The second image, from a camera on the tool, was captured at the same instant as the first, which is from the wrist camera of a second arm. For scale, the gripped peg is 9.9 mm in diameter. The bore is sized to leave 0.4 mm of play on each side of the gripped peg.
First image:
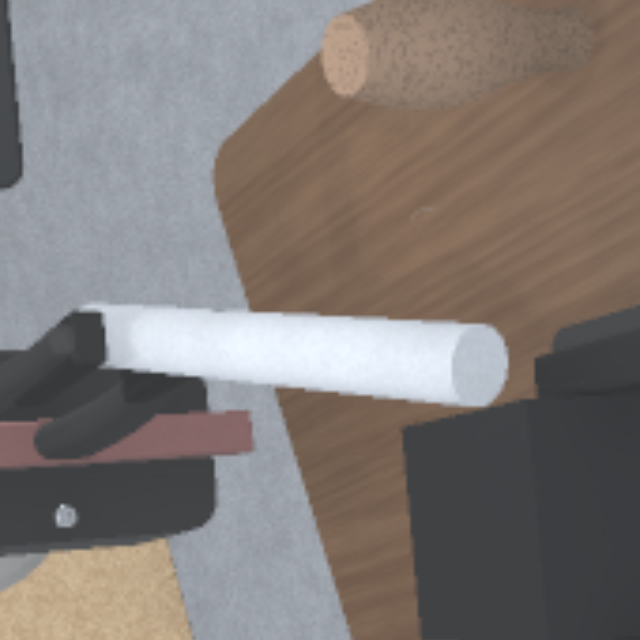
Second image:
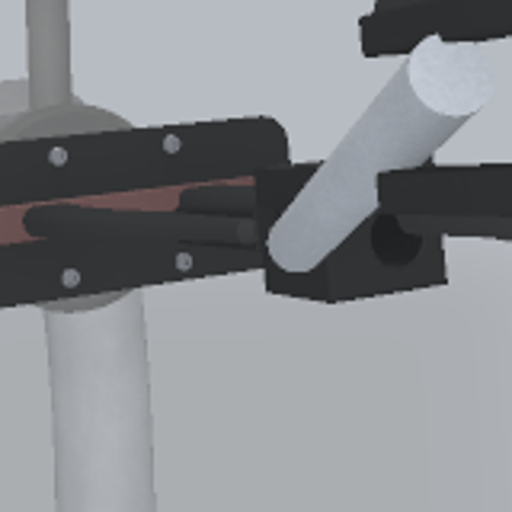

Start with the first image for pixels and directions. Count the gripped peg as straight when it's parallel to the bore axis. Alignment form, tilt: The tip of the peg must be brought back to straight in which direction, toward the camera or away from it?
The tip must be brought back 16° toward the camera.
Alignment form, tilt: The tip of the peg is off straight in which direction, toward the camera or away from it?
The tip is off straight by 16° away from the camera.
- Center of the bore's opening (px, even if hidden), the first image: [516, 544]
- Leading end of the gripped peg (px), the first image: [479, 366]
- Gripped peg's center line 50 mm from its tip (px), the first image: [221, 344]
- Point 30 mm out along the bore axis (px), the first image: [400, 552]
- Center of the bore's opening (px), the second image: [398, 237]
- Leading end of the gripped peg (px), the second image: [296, 244]
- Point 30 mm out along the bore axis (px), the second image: [498, 243]
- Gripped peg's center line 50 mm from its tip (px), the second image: [373, 159]
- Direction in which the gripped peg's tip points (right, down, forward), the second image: [-0.13, 0.34, 0.93]
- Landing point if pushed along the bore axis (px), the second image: [291, 243]
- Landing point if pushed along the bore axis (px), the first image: [488, 363]
